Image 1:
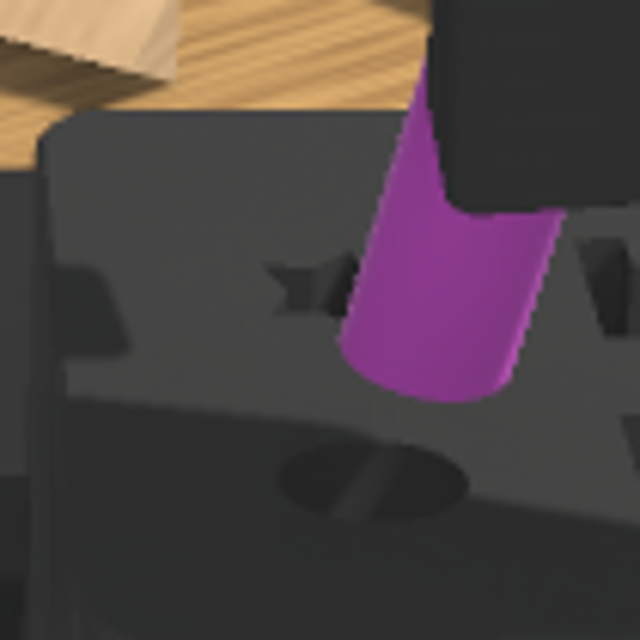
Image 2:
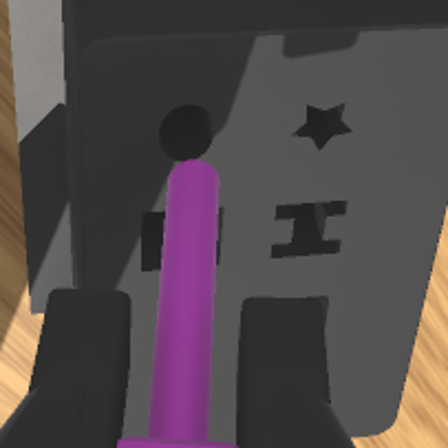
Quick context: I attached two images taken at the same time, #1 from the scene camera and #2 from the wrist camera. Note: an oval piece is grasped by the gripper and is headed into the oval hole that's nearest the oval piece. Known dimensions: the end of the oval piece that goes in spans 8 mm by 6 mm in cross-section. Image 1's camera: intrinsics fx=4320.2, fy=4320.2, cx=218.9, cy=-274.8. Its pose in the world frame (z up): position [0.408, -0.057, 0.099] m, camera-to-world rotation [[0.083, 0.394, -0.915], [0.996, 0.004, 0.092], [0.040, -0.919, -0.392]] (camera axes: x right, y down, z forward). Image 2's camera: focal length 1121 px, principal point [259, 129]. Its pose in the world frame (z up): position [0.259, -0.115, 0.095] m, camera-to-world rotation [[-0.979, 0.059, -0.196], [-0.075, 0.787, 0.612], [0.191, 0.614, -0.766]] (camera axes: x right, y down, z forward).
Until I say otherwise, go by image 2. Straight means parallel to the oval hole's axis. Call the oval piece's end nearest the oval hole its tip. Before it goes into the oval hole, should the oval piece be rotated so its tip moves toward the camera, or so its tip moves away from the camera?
It should be rotated so its tip moves away from the camera.

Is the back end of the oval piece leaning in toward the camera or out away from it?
away
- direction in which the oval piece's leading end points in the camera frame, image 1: [-0.21, 0.82, 0.53]

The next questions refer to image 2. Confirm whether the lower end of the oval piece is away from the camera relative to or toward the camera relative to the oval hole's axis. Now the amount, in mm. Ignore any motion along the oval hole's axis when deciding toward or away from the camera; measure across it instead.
away, 1.9 mm

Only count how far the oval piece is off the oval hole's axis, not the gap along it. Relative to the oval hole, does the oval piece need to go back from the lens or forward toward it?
Forward toward the lens, 1.9 mm.
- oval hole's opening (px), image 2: [186, 133]
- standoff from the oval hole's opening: 6.7 mm

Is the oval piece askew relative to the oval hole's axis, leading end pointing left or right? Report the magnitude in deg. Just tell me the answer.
right, 12 degrees
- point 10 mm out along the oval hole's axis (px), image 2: [199, 188]
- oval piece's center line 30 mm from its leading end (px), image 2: [179, 415]
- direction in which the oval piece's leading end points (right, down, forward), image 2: [0.01, -0.73, 0.68]
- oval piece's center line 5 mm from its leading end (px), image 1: [451, 271]
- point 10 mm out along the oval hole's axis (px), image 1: [385, 290]
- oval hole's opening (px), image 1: [373, 480]
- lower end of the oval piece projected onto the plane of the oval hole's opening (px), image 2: [185, 146]
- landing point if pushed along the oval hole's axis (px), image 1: [416, 481]

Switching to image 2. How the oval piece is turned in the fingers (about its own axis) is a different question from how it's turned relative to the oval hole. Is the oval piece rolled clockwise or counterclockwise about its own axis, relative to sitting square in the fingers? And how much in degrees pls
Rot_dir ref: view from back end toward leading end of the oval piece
clockwise, 3 degrees
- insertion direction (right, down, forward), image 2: [-0.19, -0.61, 0.77]
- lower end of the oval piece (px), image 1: [425, 355]
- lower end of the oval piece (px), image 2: [193, 182]
